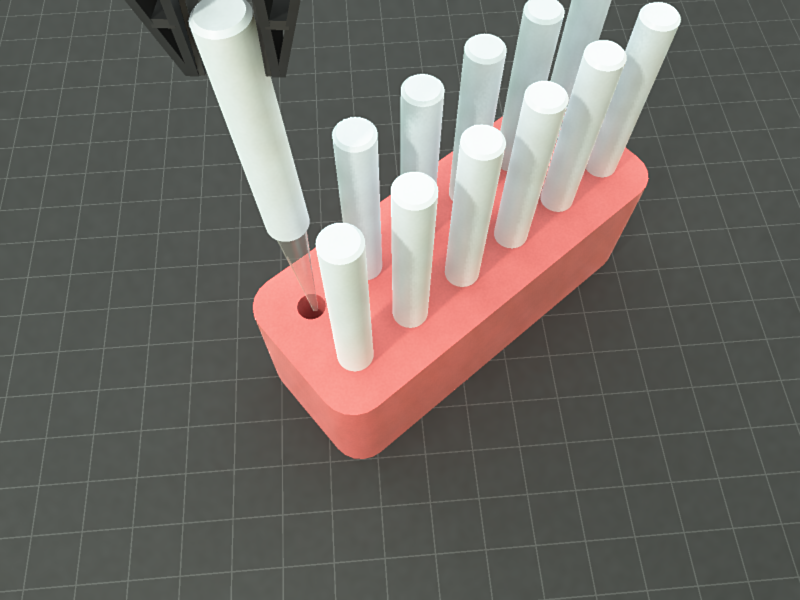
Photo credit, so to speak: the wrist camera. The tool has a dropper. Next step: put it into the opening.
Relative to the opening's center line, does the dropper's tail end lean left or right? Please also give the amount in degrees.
Left, 2°
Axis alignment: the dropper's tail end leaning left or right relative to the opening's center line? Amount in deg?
Left, 2°
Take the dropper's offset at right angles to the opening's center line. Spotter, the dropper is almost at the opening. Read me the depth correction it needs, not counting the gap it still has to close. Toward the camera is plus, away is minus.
-2.5 mm
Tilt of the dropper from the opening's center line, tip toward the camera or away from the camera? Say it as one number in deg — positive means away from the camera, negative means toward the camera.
-1
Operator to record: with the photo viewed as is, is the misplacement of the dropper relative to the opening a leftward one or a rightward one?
Rightward
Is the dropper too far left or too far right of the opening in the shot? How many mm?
Right, 1.1 mm
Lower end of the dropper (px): [315, 308]
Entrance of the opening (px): [311, 306]
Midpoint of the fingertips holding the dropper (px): [238, 65]
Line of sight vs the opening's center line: 28°
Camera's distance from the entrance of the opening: 23.5 cm
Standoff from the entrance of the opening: 2.6 mm
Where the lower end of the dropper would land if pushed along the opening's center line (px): [316, 312]
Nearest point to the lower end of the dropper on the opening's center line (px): [310, 303]
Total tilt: 2°
